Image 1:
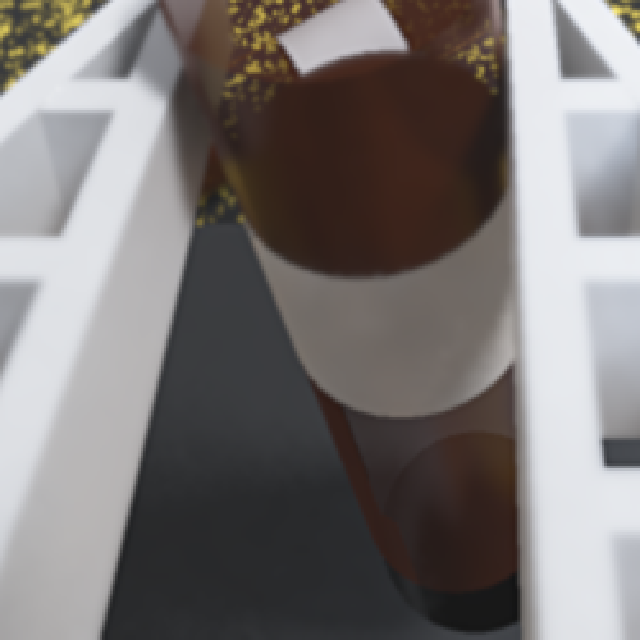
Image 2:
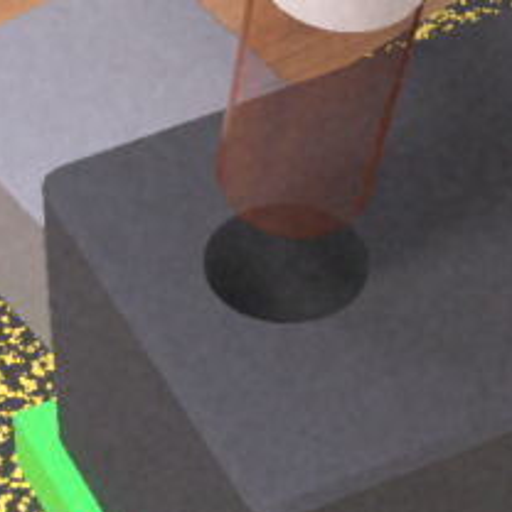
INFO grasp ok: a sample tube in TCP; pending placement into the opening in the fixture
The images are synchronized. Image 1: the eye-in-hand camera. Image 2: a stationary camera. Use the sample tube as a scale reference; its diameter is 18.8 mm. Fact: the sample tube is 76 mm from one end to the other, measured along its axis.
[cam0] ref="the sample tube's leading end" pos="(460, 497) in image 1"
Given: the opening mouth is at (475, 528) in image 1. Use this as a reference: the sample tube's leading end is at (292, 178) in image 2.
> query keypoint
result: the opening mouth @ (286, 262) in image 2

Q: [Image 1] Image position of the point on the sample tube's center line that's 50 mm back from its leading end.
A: (388, 212)
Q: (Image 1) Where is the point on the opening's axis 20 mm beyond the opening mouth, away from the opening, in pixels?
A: (455, 488)
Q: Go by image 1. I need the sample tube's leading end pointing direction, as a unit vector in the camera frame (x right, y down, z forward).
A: [0.09, 0.67, 0.73]
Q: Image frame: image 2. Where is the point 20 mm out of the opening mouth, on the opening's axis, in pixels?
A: (292, 144)
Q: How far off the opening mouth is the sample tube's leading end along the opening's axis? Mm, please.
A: 15 mm
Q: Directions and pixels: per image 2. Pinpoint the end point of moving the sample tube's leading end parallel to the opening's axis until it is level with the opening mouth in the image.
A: (287, 263)
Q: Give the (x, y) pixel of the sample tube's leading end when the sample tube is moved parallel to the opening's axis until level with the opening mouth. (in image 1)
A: (474, 525)
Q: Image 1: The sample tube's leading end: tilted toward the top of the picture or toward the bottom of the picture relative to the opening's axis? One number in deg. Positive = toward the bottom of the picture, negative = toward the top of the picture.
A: 11
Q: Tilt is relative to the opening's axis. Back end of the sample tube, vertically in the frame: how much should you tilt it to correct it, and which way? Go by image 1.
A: 11°, down
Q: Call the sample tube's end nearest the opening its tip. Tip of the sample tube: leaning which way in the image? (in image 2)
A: Left
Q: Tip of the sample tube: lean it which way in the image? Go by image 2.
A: Right
